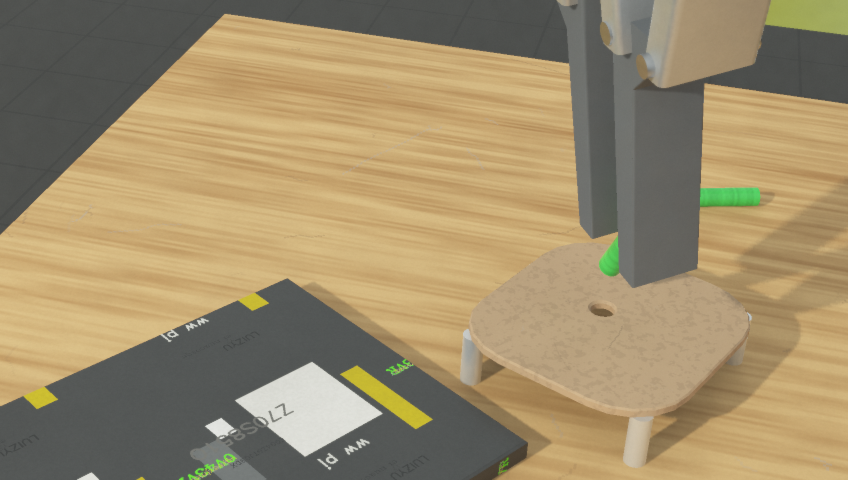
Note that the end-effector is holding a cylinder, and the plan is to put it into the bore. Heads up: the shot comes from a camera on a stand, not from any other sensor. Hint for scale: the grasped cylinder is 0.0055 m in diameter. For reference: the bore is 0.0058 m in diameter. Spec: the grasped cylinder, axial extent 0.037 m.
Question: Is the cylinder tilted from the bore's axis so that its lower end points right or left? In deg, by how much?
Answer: left, 15°

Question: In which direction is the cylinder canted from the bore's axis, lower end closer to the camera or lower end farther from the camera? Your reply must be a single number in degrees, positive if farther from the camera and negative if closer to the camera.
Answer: +28

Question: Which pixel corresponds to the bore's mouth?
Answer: (602, 308)

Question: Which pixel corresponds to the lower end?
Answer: (609, 265)

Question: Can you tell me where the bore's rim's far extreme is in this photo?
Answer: (603, 301)

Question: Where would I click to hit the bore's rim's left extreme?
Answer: (590, 306)

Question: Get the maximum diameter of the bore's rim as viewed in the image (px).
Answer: 25 px

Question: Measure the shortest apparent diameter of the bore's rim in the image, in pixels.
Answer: 14 px

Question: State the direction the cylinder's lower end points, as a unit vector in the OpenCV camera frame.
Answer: [-0.21, 0.46, 0.86]

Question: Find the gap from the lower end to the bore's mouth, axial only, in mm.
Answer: 11.6 mm

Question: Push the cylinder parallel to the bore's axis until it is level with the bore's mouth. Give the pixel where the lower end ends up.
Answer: (604, 307)
